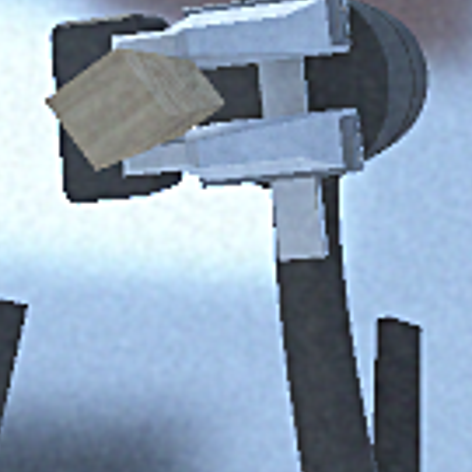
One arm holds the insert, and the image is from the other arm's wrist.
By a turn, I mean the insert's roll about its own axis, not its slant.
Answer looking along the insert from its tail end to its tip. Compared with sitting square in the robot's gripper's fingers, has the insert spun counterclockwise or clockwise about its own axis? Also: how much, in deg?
31 deg clockwise

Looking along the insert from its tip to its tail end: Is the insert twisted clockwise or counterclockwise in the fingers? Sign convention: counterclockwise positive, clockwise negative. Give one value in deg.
31

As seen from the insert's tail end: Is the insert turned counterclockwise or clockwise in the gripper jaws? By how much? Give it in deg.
31 deg clockwise
